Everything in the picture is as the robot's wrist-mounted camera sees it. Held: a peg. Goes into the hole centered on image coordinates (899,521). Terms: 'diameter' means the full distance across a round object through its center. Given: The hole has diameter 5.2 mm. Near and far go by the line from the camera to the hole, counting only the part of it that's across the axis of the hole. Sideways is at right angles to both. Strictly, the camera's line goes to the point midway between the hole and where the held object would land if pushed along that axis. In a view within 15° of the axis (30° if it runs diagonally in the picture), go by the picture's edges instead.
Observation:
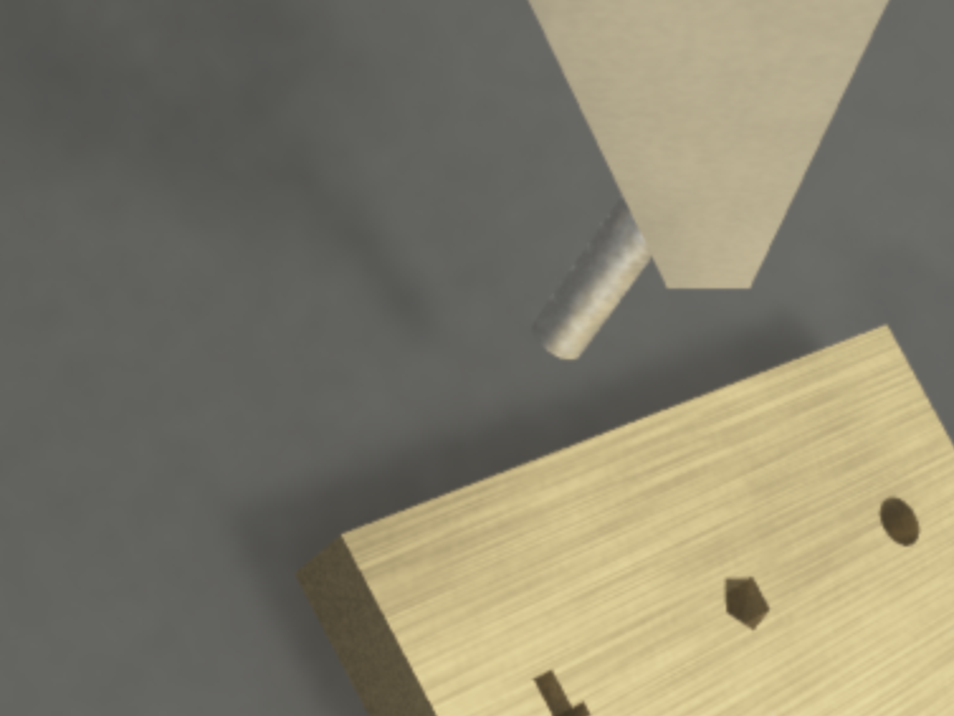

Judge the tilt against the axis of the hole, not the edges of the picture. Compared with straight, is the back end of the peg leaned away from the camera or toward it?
Away from the camera
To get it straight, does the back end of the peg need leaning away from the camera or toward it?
Toward the camera
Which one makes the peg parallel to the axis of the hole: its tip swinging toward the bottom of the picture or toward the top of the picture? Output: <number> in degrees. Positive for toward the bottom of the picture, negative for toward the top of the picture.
-14
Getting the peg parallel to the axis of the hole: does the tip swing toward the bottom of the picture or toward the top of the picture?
Up
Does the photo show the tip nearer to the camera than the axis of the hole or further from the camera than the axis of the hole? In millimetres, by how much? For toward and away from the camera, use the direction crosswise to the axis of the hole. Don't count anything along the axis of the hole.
Nearer, 26.8 mm
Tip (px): (556, 338)
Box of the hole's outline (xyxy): [879, 497, 919, 546]
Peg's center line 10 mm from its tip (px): (617, 253)
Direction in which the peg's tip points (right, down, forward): [-0.54, 0.63, 0.56]
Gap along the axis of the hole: 2.4 mm
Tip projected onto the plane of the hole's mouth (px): (541, 351)
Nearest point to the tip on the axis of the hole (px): (916, 512)
